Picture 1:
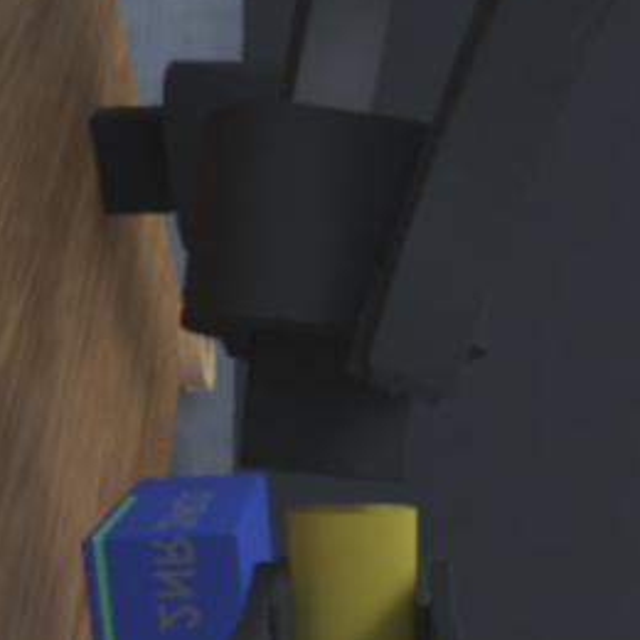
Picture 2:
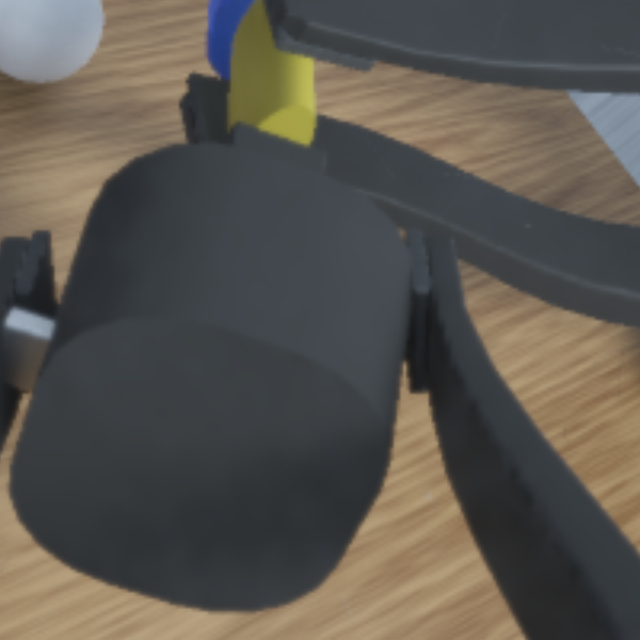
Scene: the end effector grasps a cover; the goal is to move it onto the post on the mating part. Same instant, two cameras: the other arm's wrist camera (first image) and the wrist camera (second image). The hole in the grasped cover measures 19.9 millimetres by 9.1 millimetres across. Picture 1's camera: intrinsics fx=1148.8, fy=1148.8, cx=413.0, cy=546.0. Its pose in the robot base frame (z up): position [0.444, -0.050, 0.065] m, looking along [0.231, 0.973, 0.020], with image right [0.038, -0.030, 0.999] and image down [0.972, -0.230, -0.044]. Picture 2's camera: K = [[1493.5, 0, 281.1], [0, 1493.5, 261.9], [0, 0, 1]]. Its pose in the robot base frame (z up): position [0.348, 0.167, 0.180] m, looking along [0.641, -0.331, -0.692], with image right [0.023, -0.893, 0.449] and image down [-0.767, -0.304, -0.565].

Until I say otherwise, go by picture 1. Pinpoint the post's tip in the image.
[351, 509]
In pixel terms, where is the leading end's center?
[320, 475]
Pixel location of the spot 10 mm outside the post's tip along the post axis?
[350, 439]
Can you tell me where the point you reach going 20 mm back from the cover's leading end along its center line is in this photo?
[332, 333]
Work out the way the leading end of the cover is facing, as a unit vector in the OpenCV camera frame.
[-0.09, 0.99, 0.06]
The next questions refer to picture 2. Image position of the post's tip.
[269, 155]
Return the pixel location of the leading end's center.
[252, 206]
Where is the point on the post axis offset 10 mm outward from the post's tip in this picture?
[268, 214]
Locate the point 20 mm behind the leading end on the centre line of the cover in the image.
[229, 311]
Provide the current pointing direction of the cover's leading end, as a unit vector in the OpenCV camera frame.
[0.11, -0.62, 0.77]
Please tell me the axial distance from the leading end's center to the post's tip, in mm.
5.0
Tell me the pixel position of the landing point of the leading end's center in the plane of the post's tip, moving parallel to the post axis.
[253, 177]
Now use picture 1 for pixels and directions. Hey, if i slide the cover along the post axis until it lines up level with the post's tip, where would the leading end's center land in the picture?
[321, 509]
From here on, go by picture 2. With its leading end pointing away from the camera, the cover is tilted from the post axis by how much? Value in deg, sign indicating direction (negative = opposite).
9
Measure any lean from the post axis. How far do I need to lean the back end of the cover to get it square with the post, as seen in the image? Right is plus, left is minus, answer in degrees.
6°
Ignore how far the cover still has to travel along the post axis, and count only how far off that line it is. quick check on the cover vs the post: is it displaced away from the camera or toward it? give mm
away from the camera, 3.9 mm
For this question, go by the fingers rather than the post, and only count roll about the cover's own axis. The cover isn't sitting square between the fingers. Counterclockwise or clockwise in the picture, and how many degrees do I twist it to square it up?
Counterclockwise, 20°
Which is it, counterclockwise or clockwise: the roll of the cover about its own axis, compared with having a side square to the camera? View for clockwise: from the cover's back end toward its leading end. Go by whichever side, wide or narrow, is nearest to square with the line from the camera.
clockwise
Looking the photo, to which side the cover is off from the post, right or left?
Left
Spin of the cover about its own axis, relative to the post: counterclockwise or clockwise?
counterclockwise
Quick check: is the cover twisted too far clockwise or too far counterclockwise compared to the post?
counterclockwise
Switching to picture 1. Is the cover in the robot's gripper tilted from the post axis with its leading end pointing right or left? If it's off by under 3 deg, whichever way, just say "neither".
left
